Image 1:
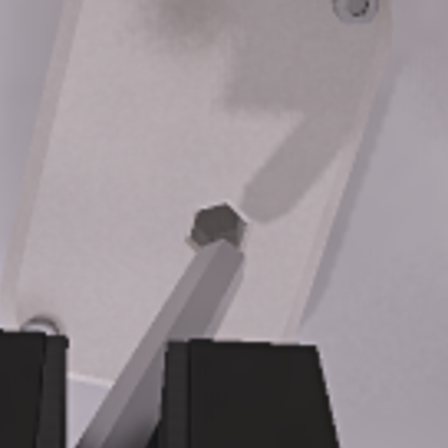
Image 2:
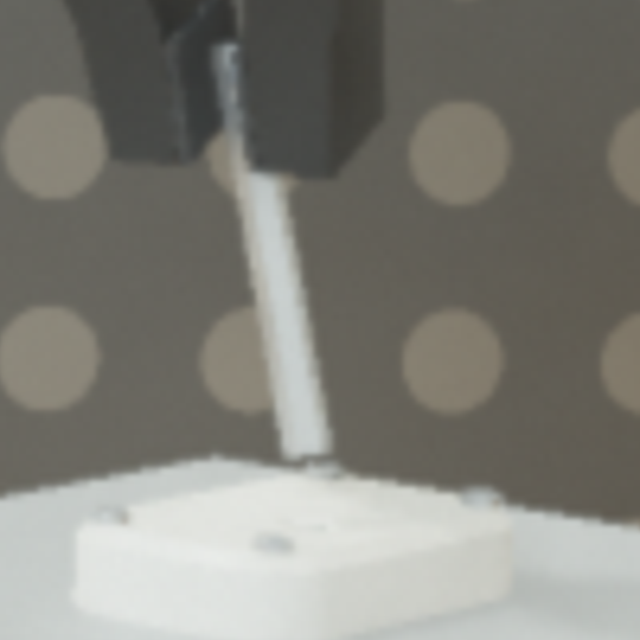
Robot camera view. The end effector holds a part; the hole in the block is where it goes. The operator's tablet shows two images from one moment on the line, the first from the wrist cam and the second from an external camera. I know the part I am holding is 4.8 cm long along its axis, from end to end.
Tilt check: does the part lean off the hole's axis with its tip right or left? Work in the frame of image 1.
Right
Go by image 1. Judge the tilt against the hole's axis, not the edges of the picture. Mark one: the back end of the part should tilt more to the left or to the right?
right
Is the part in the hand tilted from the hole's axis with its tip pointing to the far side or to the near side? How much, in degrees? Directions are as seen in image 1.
4.7° to the far side
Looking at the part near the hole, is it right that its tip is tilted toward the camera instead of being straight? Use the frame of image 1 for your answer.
No
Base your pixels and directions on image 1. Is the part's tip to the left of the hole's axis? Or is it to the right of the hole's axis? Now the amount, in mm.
0.0 mm
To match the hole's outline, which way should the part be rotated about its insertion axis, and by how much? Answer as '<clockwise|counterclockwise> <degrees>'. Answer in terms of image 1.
clockwise 10.7
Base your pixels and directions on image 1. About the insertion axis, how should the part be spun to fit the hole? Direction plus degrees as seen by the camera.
CW 10.7°
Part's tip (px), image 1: (222, 262)
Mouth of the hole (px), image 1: (218, 232)
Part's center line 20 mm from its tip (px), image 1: (178, 340)
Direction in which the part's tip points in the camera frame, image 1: [0.20, -0.50, 0.84]
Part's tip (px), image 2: (308, 453)
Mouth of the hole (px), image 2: (306, 524)
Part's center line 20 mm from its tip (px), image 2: (277, 282)
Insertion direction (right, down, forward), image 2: [-0.03, 1.00, 0.01]
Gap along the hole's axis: 8.2 mm
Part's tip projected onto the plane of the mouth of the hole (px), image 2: (305, 524)
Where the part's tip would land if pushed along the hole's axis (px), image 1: (218, 233)
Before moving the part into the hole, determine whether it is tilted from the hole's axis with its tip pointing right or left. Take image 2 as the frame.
Right
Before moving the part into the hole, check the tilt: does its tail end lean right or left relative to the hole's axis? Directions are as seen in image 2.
Left
